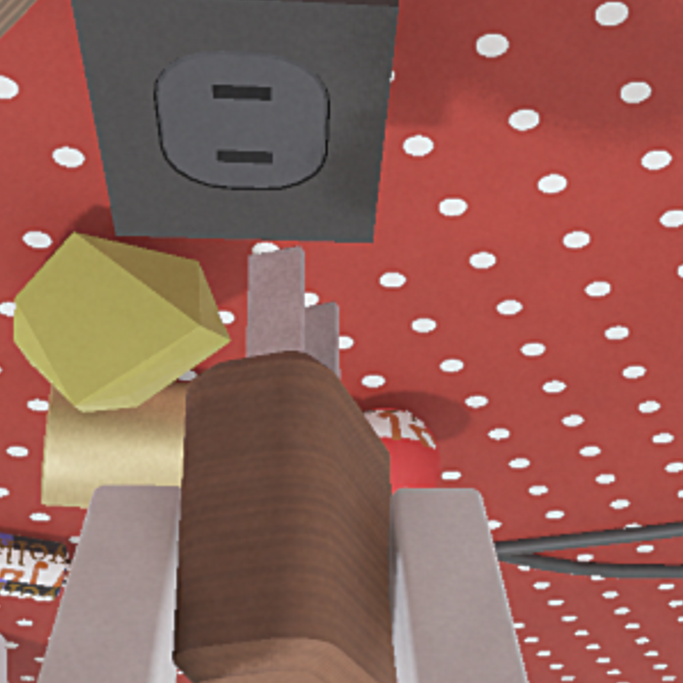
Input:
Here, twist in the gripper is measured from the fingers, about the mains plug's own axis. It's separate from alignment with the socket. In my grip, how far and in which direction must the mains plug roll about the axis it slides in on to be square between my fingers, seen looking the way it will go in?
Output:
20° clockwise
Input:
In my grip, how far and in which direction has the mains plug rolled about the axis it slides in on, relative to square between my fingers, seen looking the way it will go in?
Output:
20° counterclockwise
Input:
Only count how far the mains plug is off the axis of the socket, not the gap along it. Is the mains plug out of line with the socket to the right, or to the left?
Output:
right
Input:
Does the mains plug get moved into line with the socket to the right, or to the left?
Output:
left
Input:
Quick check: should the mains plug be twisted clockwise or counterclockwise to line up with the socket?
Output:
clockwise
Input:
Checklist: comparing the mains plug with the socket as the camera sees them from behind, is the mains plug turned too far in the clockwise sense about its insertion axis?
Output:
No
